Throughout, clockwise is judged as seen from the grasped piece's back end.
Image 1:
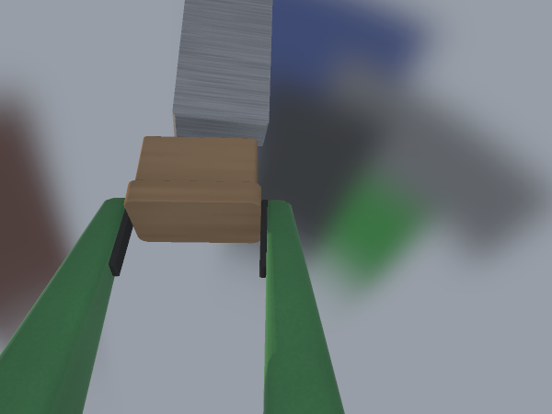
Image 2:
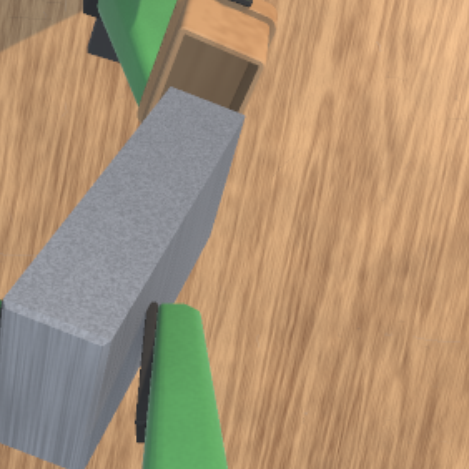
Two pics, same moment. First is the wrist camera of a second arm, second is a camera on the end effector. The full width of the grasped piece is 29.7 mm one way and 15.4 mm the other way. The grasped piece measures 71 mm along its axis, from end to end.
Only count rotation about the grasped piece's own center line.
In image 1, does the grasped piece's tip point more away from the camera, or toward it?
toward
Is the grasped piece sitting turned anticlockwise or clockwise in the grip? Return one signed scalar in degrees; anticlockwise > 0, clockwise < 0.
-12.5
